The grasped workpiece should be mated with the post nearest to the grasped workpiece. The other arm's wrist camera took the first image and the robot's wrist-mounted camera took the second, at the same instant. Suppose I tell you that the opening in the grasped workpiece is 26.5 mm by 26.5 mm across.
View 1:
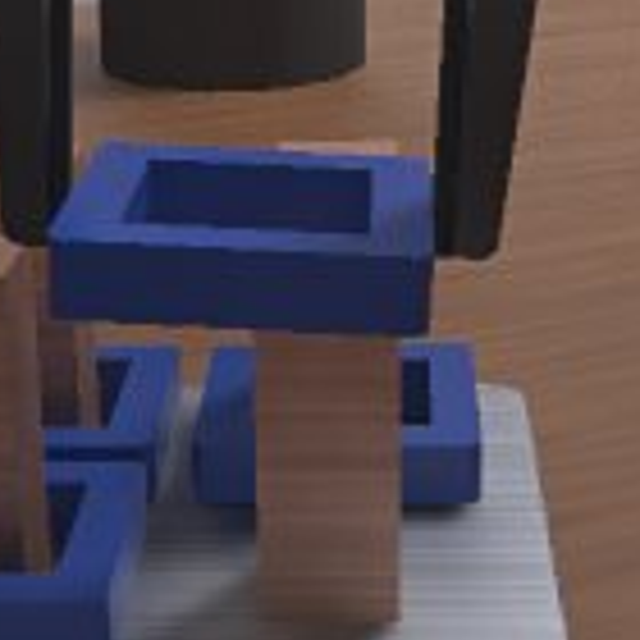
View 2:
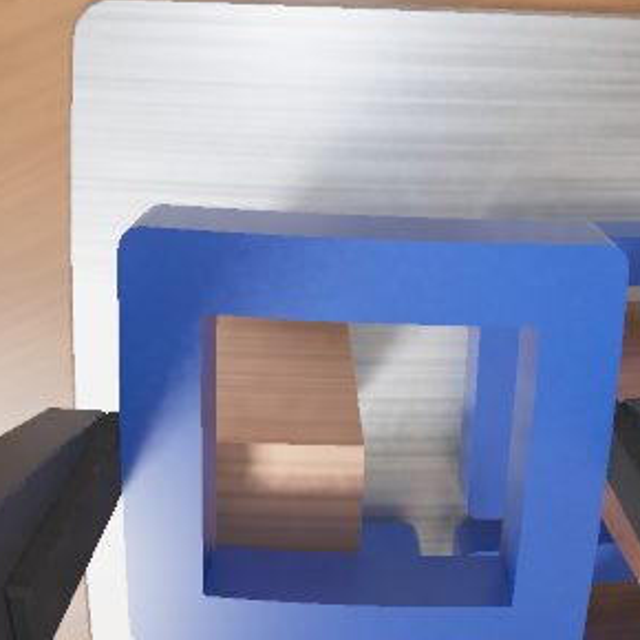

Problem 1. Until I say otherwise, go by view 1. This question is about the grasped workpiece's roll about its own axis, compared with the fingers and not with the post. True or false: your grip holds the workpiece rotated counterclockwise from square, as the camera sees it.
False
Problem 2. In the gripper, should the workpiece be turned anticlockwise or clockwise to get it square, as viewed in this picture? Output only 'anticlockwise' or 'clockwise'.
anticlockwise
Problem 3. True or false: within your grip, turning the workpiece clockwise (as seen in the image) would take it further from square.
True
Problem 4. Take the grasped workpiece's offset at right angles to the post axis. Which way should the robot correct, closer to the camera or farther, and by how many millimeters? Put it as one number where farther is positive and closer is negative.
+10 mm
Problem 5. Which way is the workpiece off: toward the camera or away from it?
Toward the camera, 10 mm.
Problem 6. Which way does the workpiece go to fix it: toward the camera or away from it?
Away from the camera, 10 mm.
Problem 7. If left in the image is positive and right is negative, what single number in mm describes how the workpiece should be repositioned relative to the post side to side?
-9 mm
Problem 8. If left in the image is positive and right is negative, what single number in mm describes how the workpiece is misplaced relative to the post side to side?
+9 mm
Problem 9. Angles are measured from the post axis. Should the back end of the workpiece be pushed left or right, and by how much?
Left, 3.1°
